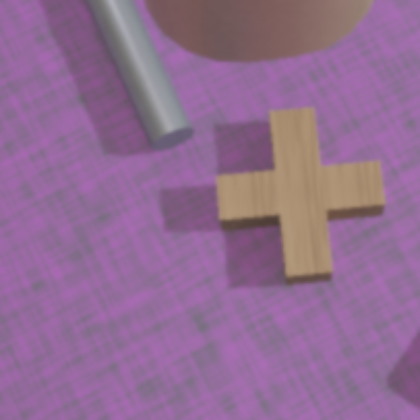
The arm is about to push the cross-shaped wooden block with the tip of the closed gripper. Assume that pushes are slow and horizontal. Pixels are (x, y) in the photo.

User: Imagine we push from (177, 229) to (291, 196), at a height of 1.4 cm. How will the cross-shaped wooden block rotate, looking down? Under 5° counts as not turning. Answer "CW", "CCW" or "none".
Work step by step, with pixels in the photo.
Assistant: In the photo, it goes mostly right.
The center of mass is at (300, 196).
The push's line passes through the center of mass.
Pushing right, through the center of mass, slides it with almost no turn.
Answer: none
